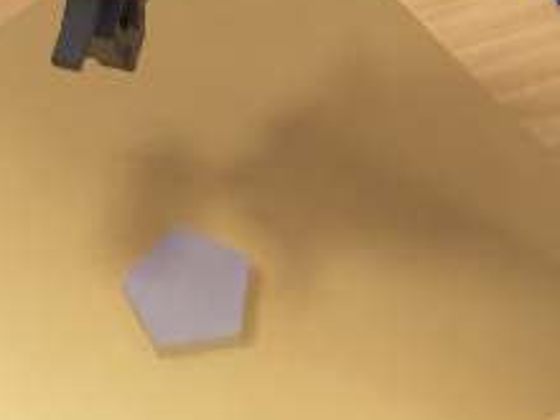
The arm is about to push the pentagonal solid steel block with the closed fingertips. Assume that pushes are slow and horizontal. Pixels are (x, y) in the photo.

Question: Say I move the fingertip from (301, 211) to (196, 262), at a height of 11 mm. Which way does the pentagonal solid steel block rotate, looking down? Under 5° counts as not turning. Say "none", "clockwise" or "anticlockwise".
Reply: anticlockwise
